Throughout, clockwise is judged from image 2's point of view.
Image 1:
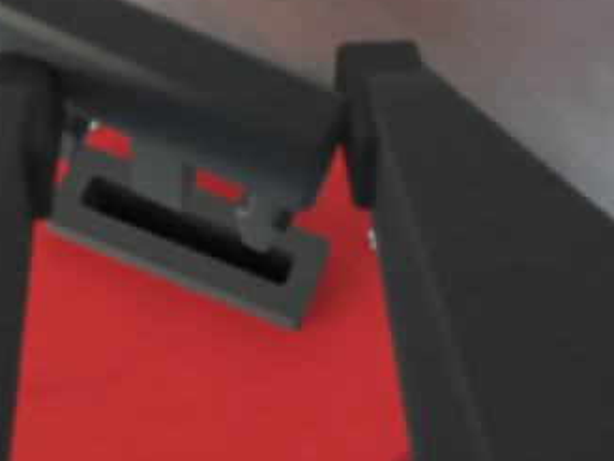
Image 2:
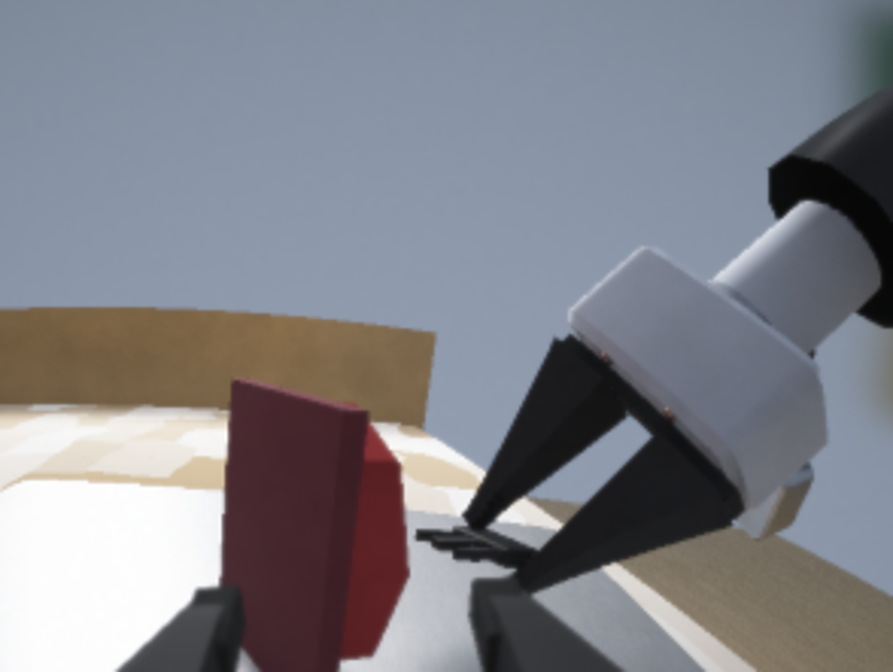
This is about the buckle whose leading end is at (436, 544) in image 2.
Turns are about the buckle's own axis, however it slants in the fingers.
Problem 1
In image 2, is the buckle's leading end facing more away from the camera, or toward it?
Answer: toward

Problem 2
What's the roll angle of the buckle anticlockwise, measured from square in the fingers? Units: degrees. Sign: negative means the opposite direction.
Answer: 27
